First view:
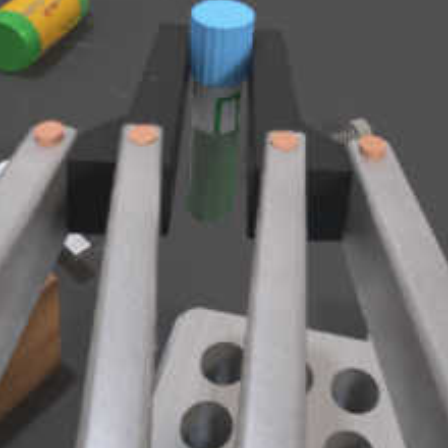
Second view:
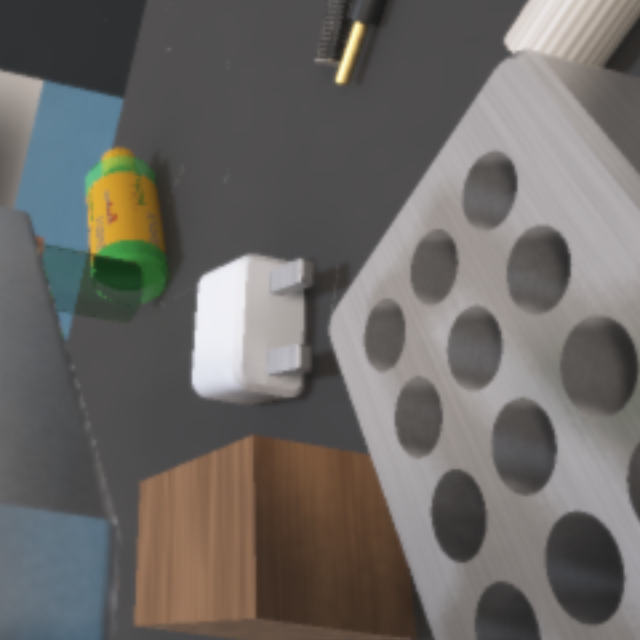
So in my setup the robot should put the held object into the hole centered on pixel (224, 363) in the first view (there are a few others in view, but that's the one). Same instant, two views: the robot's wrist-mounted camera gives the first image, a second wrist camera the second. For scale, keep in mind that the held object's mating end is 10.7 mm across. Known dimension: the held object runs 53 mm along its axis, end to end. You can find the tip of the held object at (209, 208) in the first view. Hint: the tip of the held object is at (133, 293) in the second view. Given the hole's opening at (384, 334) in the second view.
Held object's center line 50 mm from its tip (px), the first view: (222, 25)
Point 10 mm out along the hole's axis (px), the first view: (226, 334)
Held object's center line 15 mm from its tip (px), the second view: (50, 277)
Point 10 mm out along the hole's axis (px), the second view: (331, 324)
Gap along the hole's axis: 42 mm
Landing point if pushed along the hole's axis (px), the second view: (351, 335)
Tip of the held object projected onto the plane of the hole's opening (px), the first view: (200, 334)

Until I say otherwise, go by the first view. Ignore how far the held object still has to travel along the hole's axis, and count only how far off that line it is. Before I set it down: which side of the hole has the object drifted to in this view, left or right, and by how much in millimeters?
Left, 7 millimeters

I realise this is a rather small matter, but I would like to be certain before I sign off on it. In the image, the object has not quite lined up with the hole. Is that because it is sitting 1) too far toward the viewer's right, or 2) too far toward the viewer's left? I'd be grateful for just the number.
2

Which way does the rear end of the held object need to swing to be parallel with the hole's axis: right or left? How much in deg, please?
0°

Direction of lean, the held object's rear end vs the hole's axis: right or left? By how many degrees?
0°

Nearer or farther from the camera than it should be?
farther

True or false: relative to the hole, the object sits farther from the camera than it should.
True
